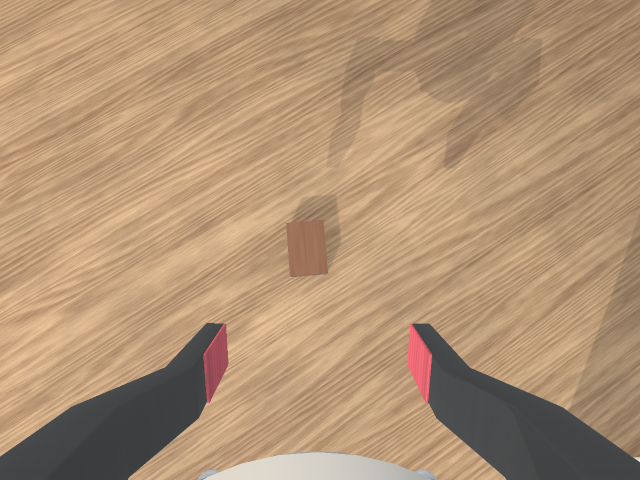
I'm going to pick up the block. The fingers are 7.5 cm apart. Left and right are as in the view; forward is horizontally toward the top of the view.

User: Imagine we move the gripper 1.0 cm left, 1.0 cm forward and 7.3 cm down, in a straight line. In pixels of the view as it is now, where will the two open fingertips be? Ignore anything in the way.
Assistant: (247, 307) and (360, 307)

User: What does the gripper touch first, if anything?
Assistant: Nothing

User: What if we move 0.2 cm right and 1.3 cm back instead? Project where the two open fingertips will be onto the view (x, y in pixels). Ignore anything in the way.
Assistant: (229, 378) and (413, 378)

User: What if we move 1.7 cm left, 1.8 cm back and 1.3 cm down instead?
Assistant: (196, 380) and (363, 380)

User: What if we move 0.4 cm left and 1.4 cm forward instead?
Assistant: (218, 310) and (396, 310)
